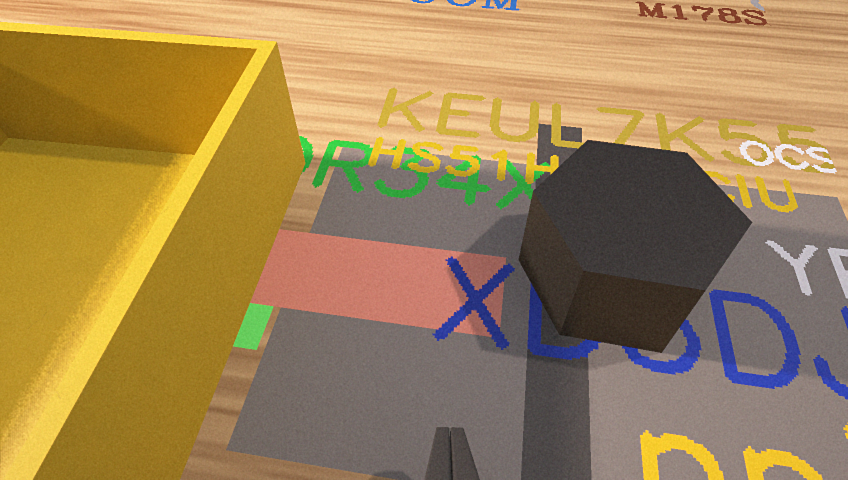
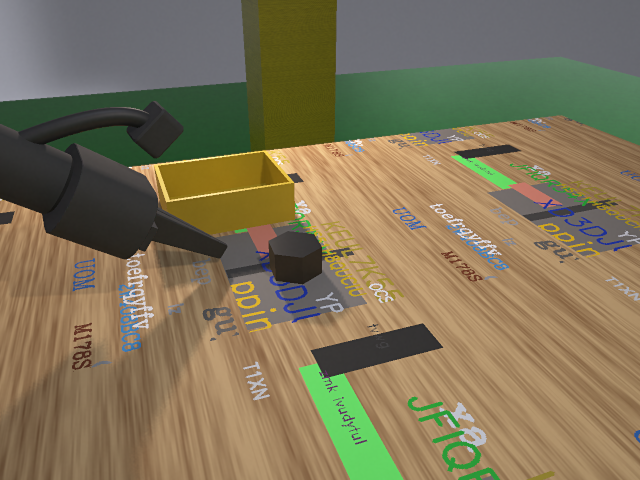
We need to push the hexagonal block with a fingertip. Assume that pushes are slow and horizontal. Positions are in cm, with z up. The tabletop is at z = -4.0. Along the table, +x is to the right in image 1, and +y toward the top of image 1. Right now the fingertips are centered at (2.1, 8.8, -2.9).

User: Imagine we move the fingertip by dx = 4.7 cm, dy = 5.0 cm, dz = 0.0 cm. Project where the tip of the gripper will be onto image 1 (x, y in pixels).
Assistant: (625, 255)

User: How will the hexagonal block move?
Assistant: It slides along with almost no turn.

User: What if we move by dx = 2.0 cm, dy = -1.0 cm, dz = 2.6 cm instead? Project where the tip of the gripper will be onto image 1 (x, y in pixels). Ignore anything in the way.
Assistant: (589, 469)

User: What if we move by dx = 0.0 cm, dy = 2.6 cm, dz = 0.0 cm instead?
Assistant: (445, 338)

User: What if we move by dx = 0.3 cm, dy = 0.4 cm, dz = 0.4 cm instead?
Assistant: (462, 430)
